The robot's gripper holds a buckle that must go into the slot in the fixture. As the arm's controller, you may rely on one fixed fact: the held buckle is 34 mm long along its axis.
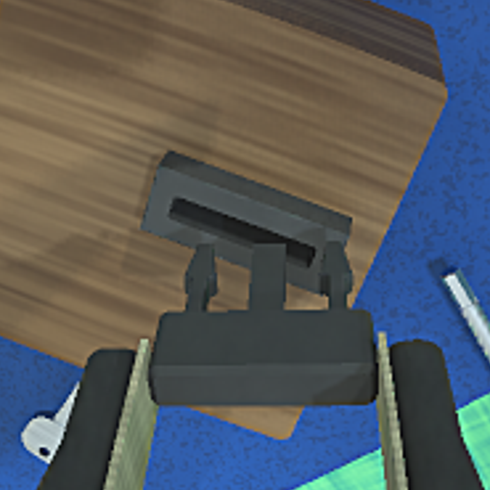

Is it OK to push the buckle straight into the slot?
Not yet. Swing the buckle's back end 7.2 degrees to the left, pivoting on its leading end. Twist it 20.4 degrees clockwise, as seen from its back end. Shift the buckle 5.6 mm to the left and 2.8 mm away from the viewer. Then push it straight in.
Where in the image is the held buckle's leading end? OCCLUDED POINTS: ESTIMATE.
[269, 253]
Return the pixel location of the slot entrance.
[241, 233]
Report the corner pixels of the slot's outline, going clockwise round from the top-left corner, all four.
[174, 195], [317, 248], [308, 270], [167, 218]
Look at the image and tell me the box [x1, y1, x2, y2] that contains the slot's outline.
[167, 195, 317, 270]
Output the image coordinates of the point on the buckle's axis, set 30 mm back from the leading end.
[263, 369]
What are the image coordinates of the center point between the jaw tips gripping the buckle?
[264, 368]
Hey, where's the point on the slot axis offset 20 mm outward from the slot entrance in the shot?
[219, 290]
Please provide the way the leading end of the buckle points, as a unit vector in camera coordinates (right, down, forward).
[0.00, -0.54, 0.84]
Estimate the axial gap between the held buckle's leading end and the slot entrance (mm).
8.7 mm
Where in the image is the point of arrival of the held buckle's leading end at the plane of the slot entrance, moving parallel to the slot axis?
[276, 230]
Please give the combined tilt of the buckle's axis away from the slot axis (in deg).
7.3 degrees
